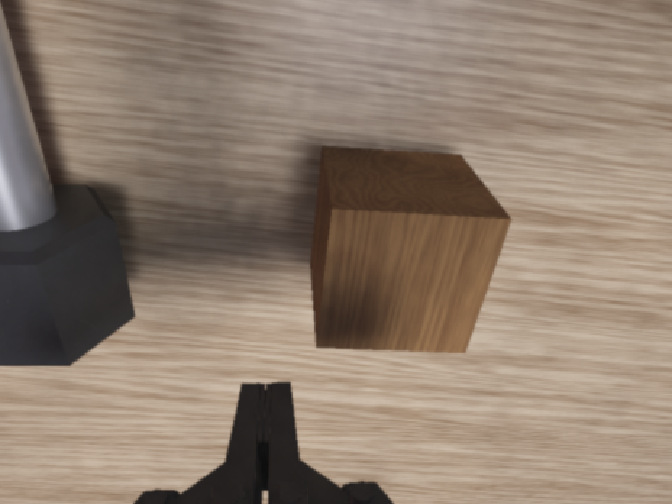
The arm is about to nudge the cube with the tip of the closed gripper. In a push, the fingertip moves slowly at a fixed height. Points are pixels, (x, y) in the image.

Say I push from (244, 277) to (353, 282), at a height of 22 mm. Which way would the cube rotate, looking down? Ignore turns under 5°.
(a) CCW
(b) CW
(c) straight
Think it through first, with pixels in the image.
In the image, it goes mostly right.
The center of mass is at (391, 246). Projected to the push's height, it's at (389, 241).
The push's line passes below the center of mass.
Pushing right, below the center of mass, turns it counterclockwise.
Answer: a
